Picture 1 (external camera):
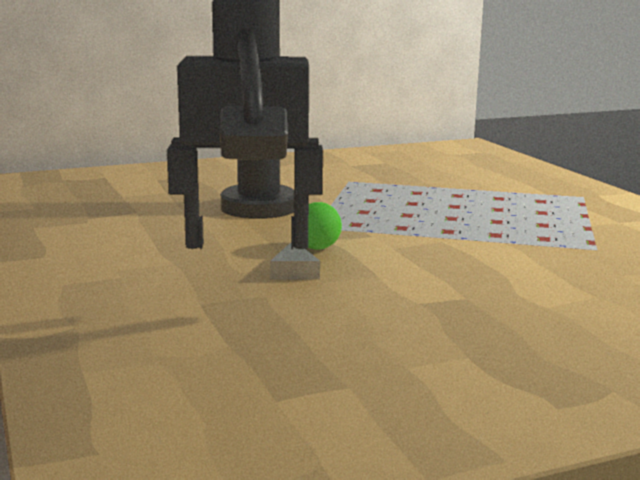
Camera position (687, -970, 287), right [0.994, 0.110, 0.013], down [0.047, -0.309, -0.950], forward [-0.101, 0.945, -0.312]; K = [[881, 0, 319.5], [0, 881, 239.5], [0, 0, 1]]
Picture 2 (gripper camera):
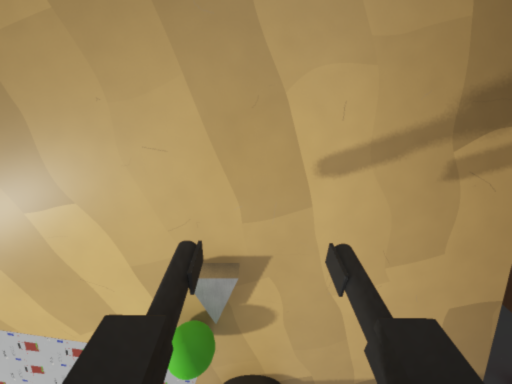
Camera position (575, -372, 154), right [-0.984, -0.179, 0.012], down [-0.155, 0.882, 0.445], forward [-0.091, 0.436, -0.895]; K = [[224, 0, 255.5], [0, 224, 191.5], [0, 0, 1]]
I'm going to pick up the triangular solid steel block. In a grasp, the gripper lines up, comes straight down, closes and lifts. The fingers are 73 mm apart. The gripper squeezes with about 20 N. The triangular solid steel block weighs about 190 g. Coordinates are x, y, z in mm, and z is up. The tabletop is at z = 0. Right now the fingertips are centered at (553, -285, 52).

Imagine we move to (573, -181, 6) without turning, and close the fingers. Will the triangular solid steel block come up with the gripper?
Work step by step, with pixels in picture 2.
Open fingertips: (182, 297) and (258, 298)
Their height above the table: 6 mm
Way in: clear.
The fingers overlap it by 12 mm from their tips.
Width at the pads: 20 mm
Once gripped, the pads press on it about 20° from head-on.
Weight: about 190 g
Center of mass: (214, 286), 19 mm horizontally from the middle of where it's gripped
The pads can hold that.
Answer: Yes.

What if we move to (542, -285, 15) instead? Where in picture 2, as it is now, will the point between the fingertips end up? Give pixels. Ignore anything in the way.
(277, 219)

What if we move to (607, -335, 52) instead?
(173, 154)

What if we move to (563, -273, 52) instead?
(245, 264)

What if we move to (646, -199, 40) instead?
(122, 310)
